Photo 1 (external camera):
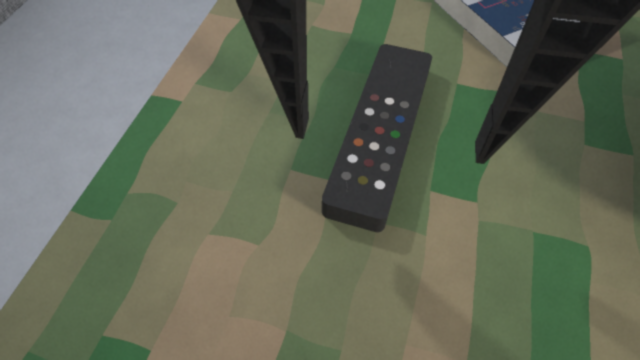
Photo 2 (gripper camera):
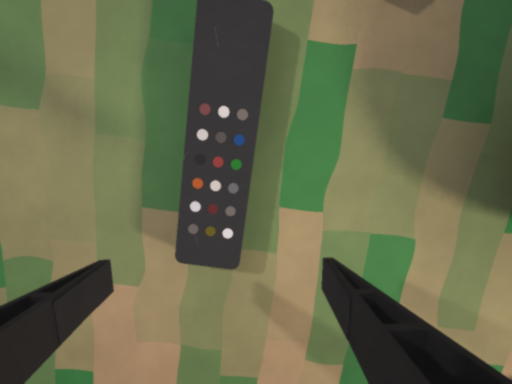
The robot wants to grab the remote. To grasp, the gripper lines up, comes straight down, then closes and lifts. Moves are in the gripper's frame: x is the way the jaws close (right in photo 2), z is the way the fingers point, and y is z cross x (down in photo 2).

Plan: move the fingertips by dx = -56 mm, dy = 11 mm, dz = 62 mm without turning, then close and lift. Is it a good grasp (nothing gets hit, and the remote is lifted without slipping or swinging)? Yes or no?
No
